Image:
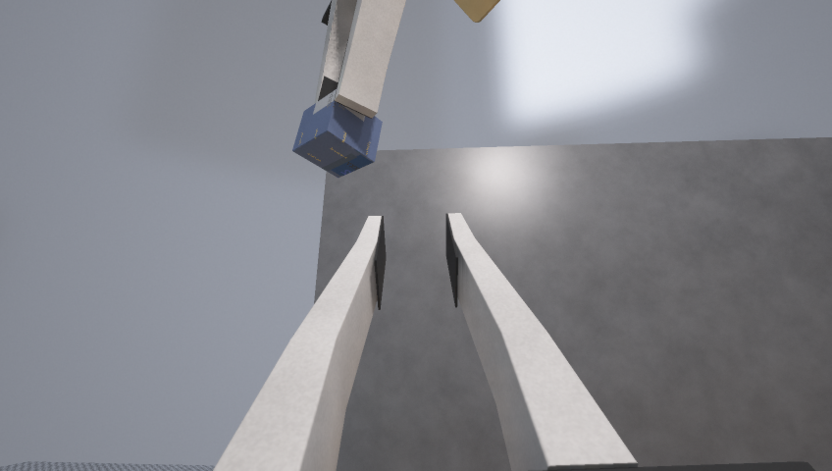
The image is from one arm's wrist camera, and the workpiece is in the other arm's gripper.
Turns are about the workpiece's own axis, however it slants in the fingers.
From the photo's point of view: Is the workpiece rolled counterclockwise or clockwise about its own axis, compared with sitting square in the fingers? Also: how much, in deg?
clockwise, 15 degrees
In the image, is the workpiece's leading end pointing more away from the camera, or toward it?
toward
